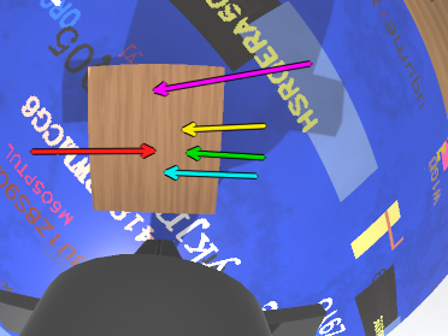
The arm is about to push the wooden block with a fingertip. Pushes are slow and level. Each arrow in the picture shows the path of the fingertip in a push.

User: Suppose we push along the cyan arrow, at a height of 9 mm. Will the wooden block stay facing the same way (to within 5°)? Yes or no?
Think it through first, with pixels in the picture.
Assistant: The push goes from (255, 176) to (166, 172).
In the picture, it goes mostly left.
The center of mass is at (157, 134).
The push's line passes below the center of mass.
Pushing left, below the center of mass, turns it clockwise.
Answer: No
